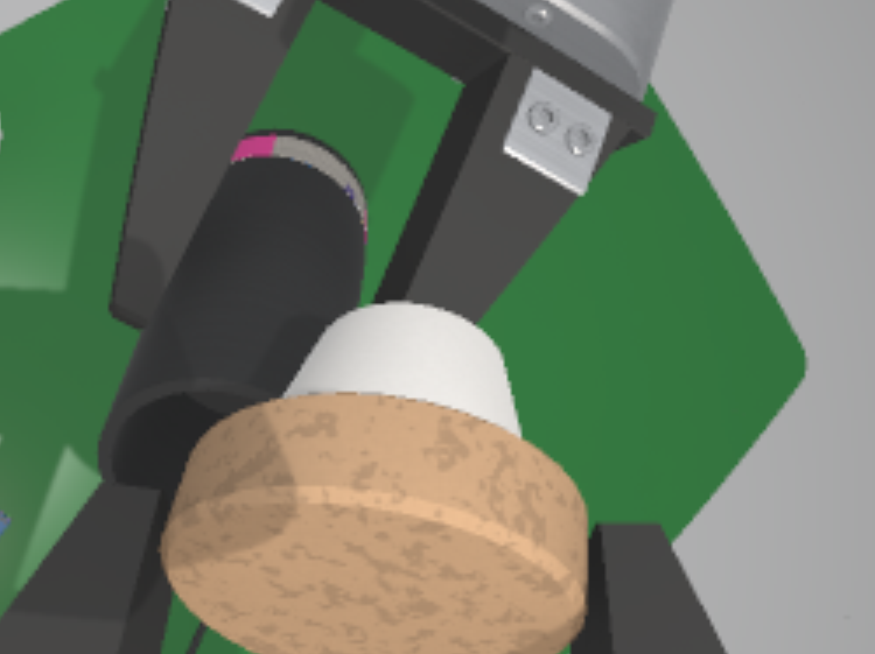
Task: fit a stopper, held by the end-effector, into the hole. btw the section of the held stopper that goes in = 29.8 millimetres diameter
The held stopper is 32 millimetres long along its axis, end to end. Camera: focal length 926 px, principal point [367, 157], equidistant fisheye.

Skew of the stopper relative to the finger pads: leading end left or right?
right
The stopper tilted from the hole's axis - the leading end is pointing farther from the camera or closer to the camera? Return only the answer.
closer
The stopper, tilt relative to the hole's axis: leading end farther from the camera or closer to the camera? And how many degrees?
14° closer
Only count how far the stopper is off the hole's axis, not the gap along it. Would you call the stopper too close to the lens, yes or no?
Yes
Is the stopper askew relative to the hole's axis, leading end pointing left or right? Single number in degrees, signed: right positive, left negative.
7
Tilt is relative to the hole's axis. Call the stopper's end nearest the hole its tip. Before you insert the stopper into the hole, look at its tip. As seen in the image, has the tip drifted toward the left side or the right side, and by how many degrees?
The right side, 7 degrees
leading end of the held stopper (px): [410, 370]
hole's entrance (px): [219, 477]
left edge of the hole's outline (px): [111, 461]
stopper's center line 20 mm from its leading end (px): [385, 512]
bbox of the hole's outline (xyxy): [111, 391, 329, 551]
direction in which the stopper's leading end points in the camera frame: [0.16, -0.58, 0.80]
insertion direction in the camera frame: [0.02, -0.39, 0.92]
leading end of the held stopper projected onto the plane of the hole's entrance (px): [409, 355]
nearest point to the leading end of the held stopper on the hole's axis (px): [215, 492]
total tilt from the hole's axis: 15°
